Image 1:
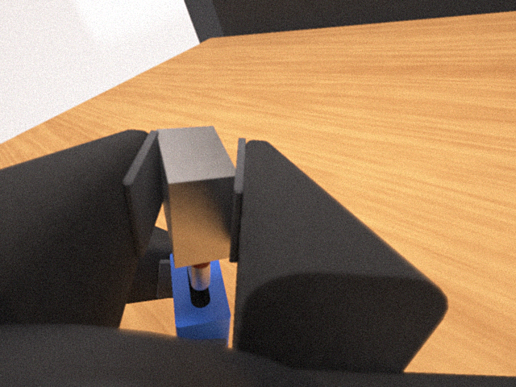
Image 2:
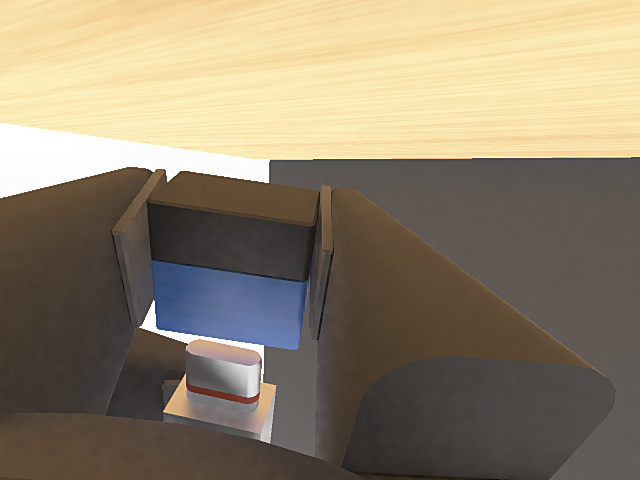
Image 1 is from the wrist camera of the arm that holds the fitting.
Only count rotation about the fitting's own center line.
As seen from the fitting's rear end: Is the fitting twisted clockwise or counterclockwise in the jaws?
Counterclockwise

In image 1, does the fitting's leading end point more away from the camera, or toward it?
Away

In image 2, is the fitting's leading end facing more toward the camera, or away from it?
Toward
